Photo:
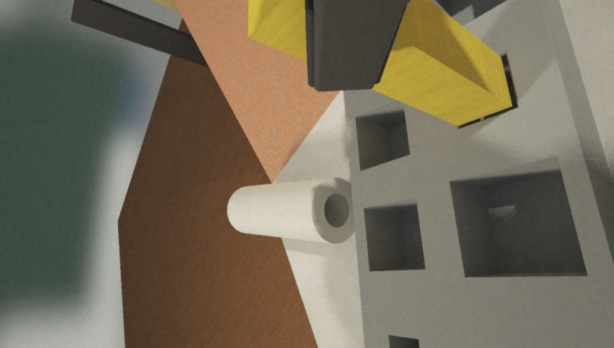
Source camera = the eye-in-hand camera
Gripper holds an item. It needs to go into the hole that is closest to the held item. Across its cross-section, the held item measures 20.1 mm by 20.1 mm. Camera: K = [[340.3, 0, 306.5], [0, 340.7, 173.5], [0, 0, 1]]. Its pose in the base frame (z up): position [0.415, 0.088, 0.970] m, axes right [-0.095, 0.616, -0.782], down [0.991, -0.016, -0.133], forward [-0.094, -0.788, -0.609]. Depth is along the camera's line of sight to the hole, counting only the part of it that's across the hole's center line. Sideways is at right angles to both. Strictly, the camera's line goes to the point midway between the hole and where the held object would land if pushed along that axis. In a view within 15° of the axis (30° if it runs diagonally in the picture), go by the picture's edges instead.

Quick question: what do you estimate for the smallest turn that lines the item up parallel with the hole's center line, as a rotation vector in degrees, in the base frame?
[0, 0, 0]

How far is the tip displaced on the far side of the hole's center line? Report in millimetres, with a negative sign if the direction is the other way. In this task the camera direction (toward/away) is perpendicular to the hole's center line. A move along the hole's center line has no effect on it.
0

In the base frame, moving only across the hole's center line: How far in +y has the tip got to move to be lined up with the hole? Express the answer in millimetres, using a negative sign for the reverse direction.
0

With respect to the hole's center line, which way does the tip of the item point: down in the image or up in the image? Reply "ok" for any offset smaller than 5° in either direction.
ok

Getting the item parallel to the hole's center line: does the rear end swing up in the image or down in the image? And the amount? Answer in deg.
0°

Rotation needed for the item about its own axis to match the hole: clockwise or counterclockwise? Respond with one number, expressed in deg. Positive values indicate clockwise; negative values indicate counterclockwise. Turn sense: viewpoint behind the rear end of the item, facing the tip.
0

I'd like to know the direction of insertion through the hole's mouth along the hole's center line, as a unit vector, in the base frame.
[0.00, 0.00, -1.00]
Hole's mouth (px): [481, 92]
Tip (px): [478, 92]
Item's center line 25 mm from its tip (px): [443, 71]
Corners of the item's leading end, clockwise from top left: [449, 80], [500, 56], [512, 106], [457, 125]
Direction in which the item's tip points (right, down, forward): [0.78, 0.13, 0.61]
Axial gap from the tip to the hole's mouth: 1 mm
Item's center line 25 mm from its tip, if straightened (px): [443, 71]
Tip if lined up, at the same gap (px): [479, 91]
